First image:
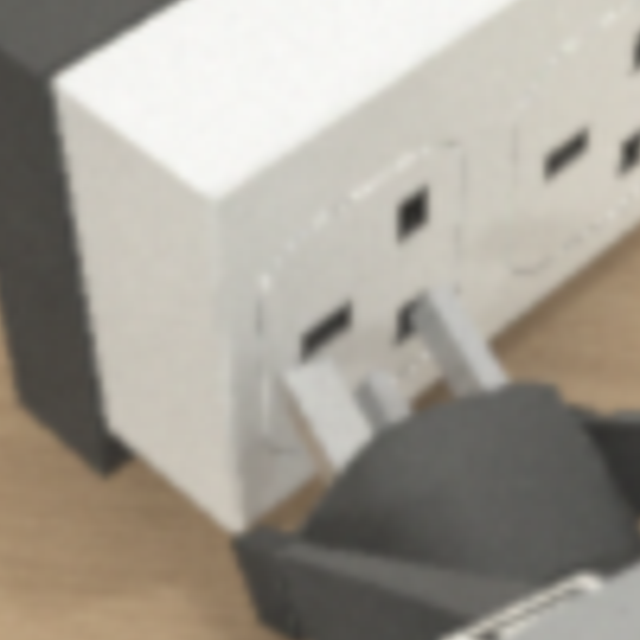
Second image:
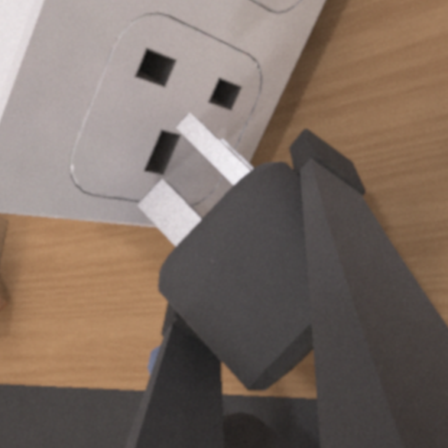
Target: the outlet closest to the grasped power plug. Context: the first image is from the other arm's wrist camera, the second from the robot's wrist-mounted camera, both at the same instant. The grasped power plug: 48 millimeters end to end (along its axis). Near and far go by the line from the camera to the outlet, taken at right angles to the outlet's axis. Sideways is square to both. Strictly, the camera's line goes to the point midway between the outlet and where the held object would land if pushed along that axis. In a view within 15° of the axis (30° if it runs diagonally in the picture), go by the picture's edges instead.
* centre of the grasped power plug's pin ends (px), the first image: (342, 357)
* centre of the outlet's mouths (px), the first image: (364, 303)
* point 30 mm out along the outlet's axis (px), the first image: (520, 420)
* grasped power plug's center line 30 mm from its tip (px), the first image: (447, 538)
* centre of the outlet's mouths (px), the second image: (175, 122)
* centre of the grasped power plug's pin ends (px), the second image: (174, 167)
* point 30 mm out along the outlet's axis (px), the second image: (270, 182)
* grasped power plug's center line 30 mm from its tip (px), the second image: (269, 263)
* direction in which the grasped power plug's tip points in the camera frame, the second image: [-0.69, -0.68, 0.27]
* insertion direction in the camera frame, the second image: [-0.68, -0.46, 0.58]
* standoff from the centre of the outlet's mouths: 4.5 mm
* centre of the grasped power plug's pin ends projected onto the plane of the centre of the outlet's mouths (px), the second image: (162, 158)
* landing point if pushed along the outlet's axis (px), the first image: (319, 339)
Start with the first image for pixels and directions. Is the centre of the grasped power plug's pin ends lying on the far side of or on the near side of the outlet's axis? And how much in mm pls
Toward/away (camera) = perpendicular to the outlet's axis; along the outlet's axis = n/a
near side, 3.9 mm
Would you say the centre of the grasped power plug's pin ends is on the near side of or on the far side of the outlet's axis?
near side
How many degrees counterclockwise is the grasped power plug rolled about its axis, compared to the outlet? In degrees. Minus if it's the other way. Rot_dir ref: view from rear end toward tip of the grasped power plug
-15
